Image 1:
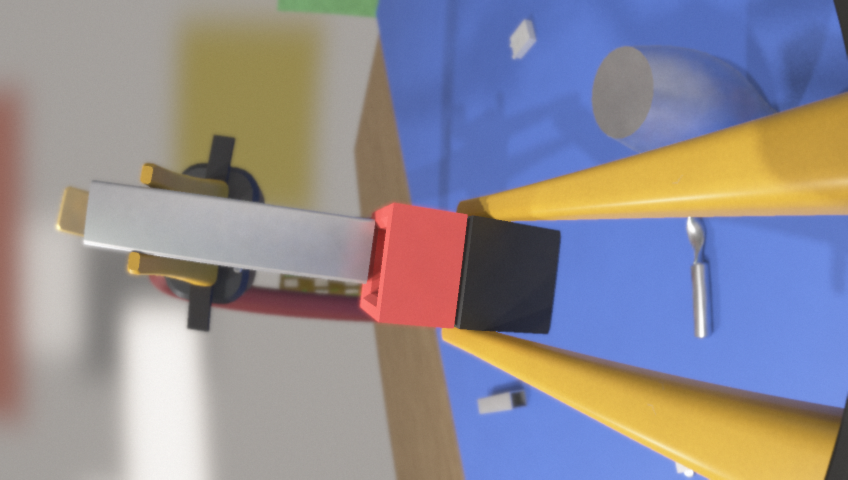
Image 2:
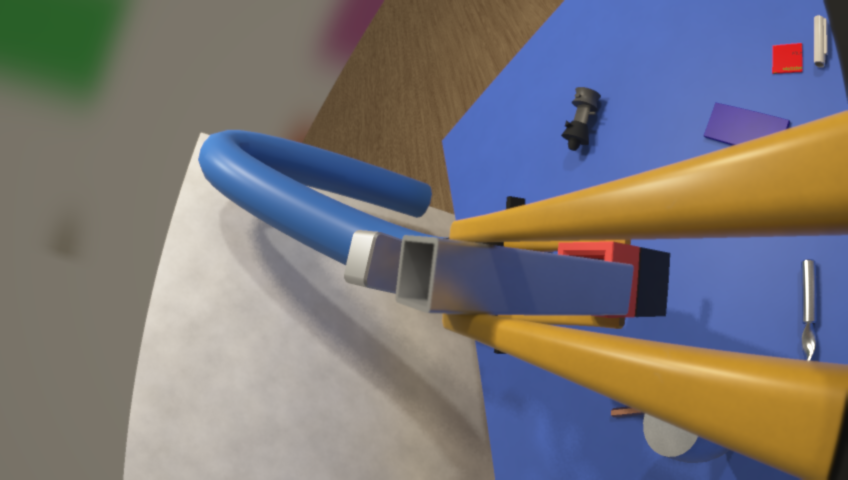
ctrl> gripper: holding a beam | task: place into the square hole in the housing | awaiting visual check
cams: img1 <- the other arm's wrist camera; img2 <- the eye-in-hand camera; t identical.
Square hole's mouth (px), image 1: [373, 260]
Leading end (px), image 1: [366, 250]
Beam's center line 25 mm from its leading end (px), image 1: [289, 239]
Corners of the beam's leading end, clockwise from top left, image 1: [365, 219], [375, 219], [366, 284], [357, 276]
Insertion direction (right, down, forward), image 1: [0.95, 0.13, 0.28]
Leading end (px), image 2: [610, 287]
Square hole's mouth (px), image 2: [581, 278]
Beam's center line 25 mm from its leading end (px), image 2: [572, 284]
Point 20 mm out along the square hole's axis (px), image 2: [550, 275]
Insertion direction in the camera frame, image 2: [0.86, 0.11, 0.51]
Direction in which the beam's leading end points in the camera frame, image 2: [0.86, 0.11, 0.51]
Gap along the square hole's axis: 0.2 mm
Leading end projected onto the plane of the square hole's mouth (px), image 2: [611, 287]
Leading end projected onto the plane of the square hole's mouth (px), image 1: [366, 250]

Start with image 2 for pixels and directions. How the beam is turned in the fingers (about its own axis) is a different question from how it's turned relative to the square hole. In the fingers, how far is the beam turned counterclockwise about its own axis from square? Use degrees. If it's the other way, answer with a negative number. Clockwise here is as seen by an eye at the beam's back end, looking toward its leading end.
-4

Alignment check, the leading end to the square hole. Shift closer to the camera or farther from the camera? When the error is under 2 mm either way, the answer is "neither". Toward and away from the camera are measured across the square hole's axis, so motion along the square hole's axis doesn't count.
Farther

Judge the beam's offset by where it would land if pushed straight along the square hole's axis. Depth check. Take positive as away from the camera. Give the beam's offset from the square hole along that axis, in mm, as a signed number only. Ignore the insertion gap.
-16.1

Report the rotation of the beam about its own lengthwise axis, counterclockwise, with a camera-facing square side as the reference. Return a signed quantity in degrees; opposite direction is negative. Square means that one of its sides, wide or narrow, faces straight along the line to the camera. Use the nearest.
-4
